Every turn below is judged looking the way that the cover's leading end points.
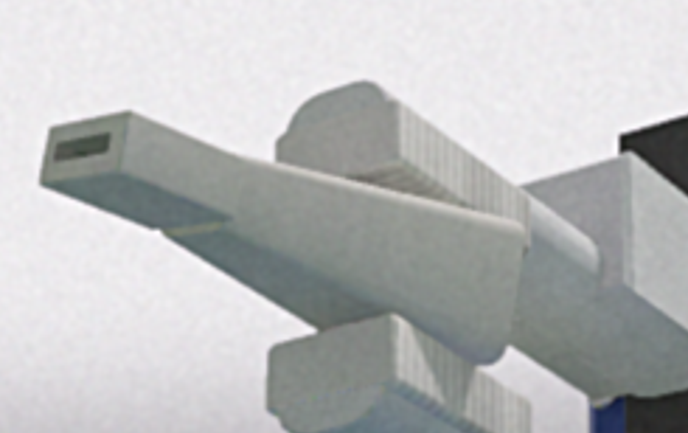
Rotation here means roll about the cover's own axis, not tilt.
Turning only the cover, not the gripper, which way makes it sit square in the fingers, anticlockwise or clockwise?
clockwise

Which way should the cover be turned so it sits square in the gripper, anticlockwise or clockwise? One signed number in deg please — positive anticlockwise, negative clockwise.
-14
